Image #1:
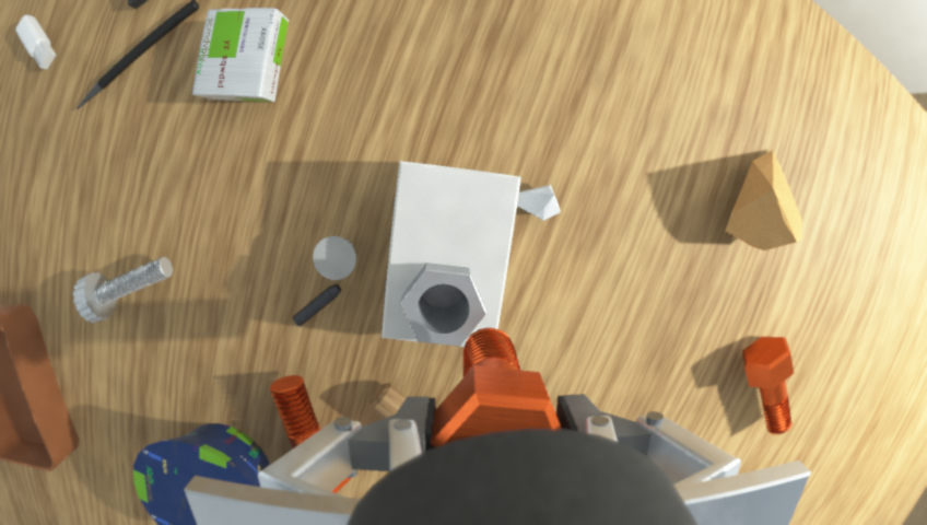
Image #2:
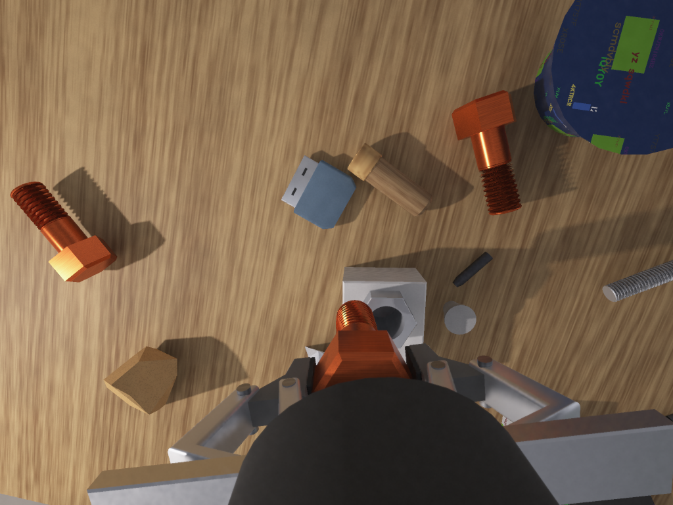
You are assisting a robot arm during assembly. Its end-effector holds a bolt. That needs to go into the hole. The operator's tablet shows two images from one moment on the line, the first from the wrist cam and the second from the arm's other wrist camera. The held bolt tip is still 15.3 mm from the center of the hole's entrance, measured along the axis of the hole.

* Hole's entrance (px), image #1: [443, 309]
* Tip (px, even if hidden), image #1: [488, 350]
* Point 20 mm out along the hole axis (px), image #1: [443, 326]
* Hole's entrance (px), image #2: [386, 323]
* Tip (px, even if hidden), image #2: [354, 316]
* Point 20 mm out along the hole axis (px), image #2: [389, 338]
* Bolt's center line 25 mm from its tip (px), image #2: [357, 337]
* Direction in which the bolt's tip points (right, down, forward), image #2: [0.00, -0.19, 0.98]
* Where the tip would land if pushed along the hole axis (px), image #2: [354, 306]
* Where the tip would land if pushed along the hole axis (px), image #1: [484, 336]
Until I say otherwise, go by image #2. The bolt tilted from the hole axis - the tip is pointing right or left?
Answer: Left
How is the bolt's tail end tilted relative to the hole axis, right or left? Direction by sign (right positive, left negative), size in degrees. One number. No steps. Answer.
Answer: 3
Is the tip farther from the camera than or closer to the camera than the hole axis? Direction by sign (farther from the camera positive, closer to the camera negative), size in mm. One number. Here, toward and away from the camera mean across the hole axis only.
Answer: -12
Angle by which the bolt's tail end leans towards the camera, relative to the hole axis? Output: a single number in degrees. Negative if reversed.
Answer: -1
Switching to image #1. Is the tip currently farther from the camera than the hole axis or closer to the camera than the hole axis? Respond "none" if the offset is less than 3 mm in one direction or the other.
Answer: Farther
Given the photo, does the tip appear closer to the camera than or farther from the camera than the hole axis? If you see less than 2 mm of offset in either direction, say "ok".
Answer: Farther
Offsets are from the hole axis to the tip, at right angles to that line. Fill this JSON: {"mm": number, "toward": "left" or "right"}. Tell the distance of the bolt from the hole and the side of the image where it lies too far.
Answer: {"mm": 15, "toward": "right"}
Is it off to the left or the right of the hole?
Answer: right
